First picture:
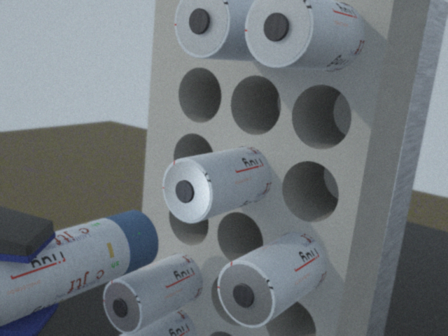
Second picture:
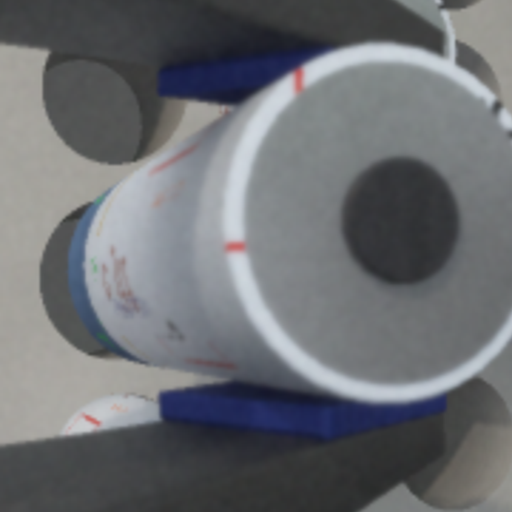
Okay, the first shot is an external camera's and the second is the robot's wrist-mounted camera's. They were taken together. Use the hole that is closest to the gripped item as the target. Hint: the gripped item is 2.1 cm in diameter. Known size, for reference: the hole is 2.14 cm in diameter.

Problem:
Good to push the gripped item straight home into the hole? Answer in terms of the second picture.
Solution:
Yes. It's lined up and straight, so push it straight in.
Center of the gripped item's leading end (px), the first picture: (138, 237)
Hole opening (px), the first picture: (188, 220)
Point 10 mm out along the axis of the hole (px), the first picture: (172, 226)
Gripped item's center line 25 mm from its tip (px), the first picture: (83, 257)
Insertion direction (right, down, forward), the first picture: [0.59, -0.14, 0.80]
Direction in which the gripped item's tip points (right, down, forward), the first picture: [0.59, -0.14, 0.80]
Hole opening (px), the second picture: (114, 278)
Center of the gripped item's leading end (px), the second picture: (155, 270)
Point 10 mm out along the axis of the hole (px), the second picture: (126, 276)
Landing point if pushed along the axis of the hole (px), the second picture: (115, 278)
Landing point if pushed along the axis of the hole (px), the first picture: (188, 220)
